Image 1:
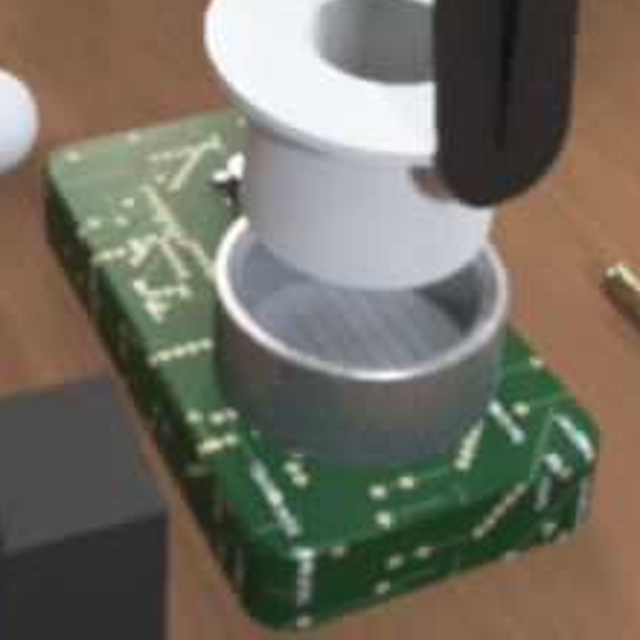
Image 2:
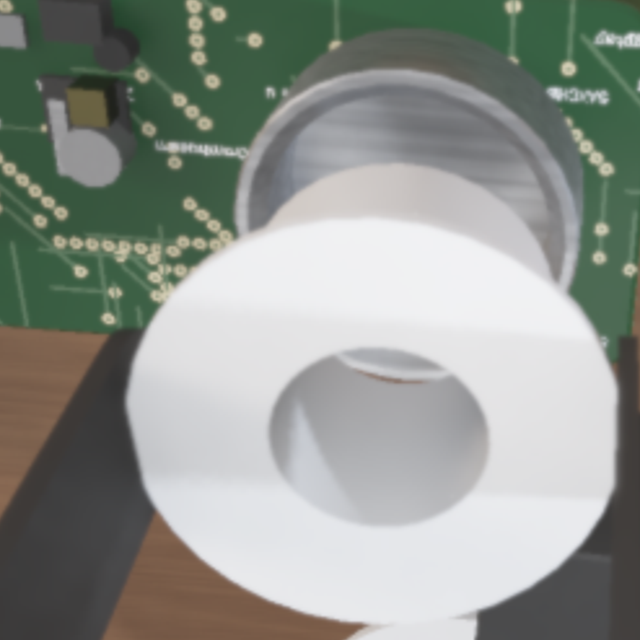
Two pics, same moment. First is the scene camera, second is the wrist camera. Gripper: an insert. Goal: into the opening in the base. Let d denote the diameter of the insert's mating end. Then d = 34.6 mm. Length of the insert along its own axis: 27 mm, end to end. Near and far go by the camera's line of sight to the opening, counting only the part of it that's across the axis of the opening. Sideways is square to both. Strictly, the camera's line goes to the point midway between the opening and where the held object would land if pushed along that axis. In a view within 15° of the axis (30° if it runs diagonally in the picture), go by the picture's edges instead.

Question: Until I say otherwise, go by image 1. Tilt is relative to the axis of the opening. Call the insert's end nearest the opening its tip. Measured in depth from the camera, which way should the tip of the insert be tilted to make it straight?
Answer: Toward the camera

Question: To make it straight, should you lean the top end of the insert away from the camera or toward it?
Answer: away

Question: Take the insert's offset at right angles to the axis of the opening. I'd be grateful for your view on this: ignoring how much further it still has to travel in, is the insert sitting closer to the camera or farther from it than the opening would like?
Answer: closer

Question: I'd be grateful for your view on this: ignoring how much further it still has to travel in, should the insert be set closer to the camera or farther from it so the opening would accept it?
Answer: farther

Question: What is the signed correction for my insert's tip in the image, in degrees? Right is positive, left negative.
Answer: 3°

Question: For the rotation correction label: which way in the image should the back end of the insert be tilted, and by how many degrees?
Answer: Left, 3°

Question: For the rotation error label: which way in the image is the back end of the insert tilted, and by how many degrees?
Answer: Right, 3°
